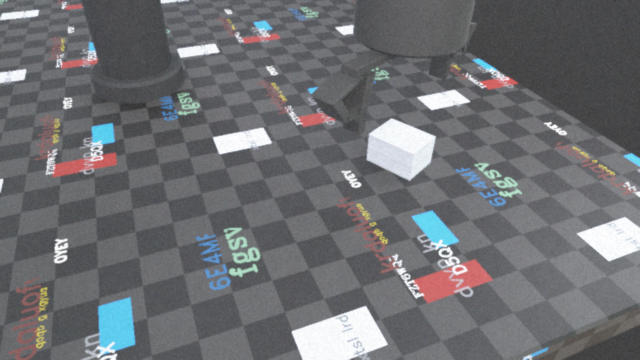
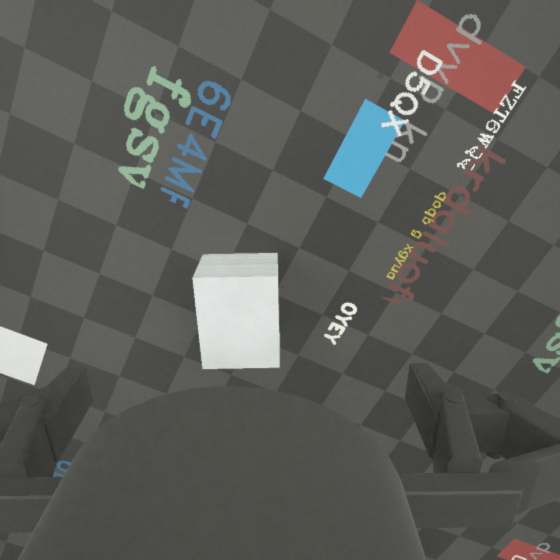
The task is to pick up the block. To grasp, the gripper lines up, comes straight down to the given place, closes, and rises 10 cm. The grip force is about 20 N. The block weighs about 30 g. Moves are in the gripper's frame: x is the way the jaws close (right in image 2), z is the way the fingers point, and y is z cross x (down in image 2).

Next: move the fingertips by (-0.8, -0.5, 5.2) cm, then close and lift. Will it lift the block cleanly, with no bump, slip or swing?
Yes.

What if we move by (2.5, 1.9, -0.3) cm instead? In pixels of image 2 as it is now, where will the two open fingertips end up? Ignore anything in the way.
(170, 433) and (476, 430)

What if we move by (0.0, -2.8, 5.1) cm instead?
(126, 249) and (380, 247)

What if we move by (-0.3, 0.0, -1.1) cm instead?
(64, 407) and (406, 403)

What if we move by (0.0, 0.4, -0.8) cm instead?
(82, 410) and (412, 407)
